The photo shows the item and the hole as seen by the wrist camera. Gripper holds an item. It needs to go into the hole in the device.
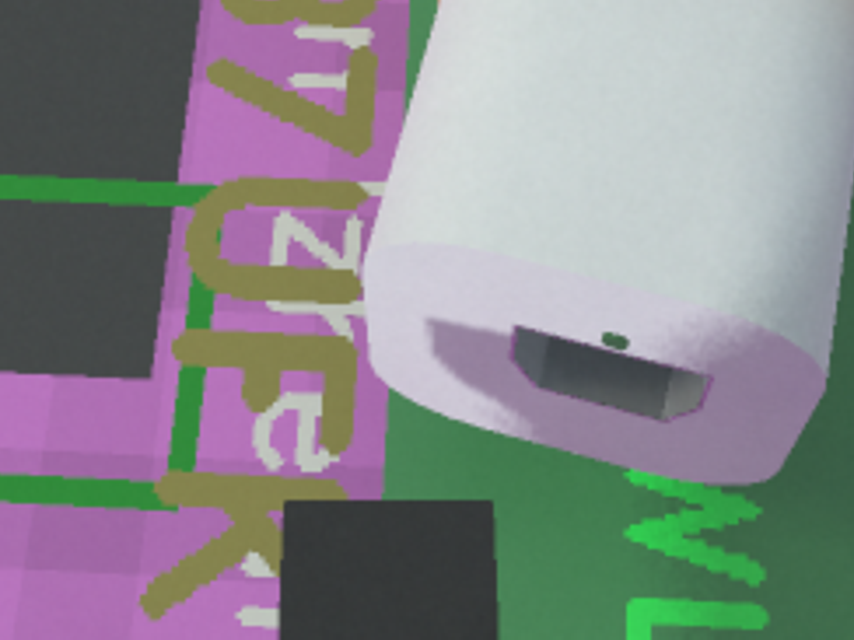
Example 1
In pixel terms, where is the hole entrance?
[605, 378]
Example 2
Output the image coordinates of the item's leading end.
[388, 535]
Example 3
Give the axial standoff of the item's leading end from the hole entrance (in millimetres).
17.1
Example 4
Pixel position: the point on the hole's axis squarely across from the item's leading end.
[557, 613]
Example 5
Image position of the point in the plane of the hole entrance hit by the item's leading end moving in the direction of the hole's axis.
[451, 297]
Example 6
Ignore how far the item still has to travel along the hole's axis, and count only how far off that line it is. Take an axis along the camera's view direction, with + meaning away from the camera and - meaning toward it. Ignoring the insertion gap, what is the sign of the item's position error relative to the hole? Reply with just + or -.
-
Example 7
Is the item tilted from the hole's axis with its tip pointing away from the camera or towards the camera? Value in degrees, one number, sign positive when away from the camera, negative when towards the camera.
10.1
